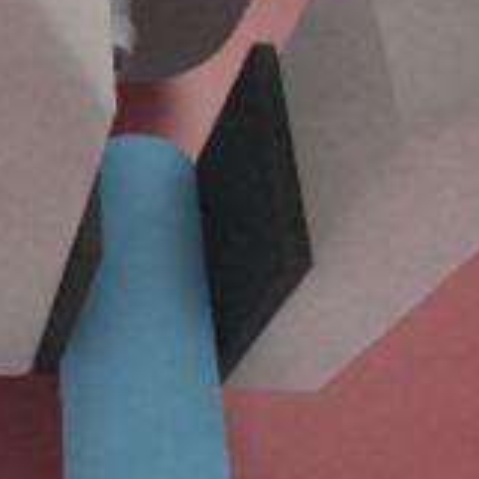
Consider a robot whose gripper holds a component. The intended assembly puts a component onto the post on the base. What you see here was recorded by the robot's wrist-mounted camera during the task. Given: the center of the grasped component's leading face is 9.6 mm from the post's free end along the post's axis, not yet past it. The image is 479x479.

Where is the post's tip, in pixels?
(101,66)
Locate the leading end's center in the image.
(124,178)
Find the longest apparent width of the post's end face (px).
62 px
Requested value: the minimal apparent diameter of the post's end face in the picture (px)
41 px
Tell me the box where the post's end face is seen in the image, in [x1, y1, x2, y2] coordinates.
[71, 44, 131, 87]
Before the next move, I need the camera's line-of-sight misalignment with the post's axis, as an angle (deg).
48 degrees
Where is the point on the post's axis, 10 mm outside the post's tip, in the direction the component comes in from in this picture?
(115,158)
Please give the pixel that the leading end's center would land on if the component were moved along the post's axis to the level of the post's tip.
(110,92)
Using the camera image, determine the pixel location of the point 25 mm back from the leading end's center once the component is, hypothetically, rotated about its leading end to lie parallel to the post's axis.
(168,449)
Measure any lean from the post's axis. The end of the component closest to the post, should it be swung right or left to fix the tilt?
It should be swung left.
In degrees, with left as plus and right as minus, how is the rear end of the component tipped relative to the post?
+4°
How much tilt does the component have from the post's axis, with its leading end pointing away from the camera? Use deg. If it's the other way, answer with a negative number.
+2
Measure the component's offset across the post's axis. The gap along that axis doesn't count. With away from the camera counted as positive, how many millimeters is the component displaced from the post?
4 mm
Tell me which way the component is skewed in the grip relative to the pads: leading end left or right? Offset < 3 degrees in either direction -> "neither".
neither
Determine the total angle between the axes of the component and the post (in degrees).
5 degrees
